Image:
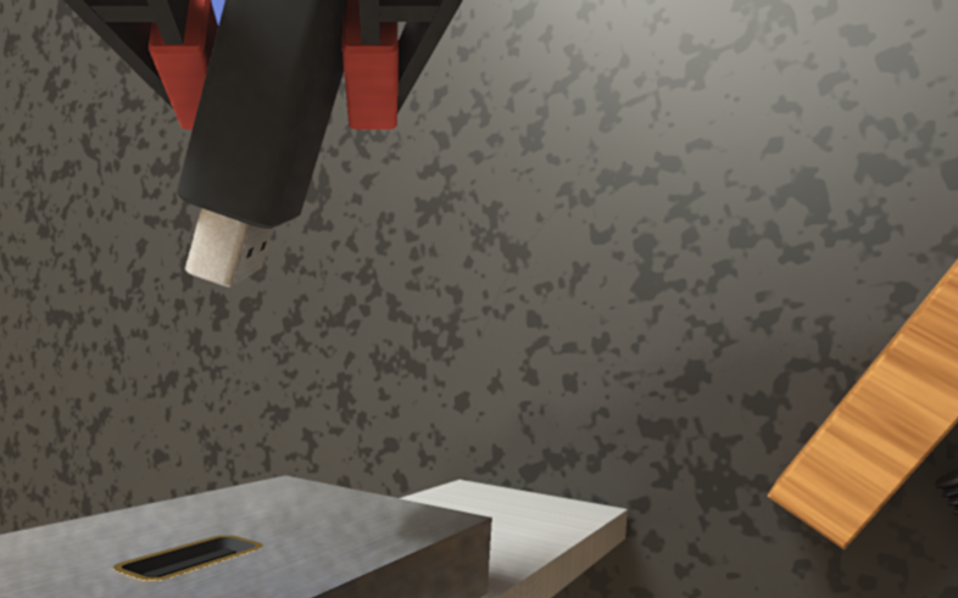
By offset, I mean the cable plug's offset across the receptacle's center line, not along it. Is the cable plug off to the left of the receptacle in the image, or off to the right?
It's off to the right.

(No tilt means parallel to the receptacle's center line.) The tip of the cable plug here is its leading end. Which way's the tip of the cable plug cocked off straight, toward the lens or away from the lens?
Away

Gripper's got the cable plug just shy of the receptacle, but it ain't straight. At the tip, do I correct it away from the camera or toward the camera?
Toward

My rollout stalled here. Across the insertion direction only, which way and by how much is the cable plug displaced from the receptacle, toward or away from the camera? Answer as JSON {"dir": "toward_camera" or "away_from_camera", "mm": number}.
{"dir": "away_from_camera", "mm": 3}

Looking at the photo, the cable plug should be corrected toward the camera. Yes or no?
Yes

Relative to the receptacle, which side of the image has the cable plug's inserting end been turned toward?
Left

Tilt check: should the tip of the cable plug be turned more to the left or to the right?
right

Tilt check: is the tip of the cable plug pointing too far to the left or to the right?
left
